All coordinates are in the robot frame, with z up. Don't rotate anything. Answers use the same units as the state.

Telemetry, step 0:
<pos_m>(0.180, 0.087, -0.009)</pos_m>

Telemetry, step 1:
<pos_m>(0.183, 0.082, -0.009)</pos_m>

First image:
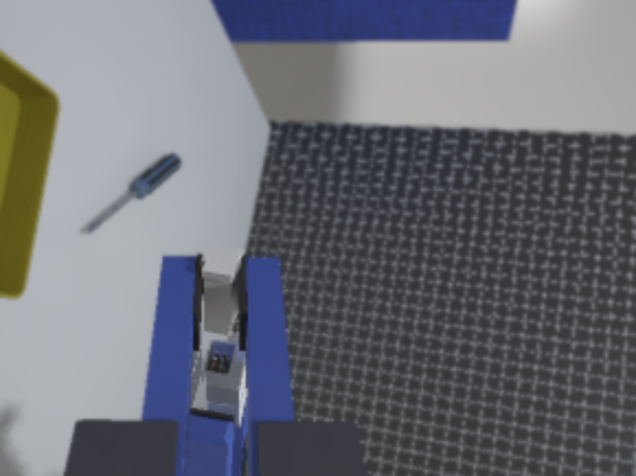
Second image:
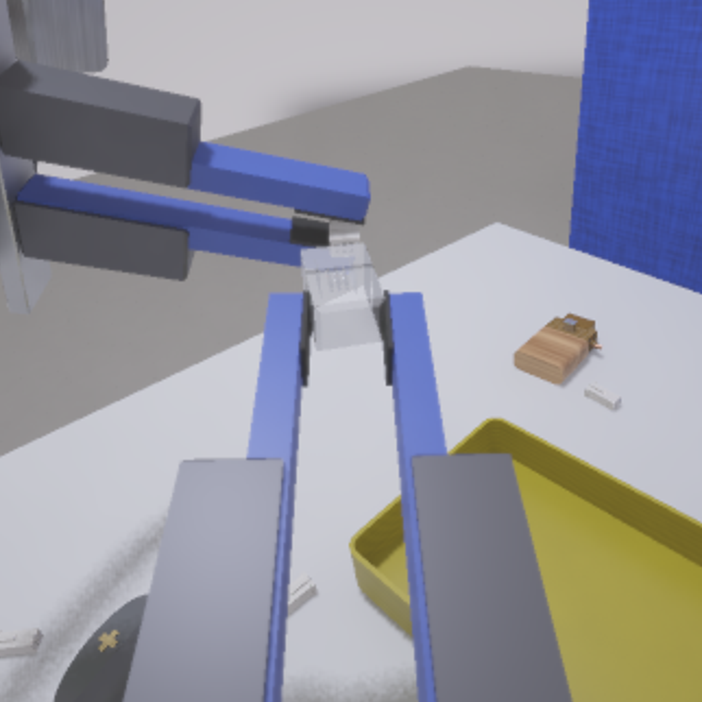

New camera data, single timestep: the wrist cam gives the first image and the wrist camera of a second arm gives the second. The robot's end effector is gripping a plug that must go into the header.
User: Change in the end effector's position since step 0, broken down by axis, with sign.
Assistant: (0.003, -0.005, 0.000)

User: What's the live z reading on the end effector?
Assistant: -0.009 m
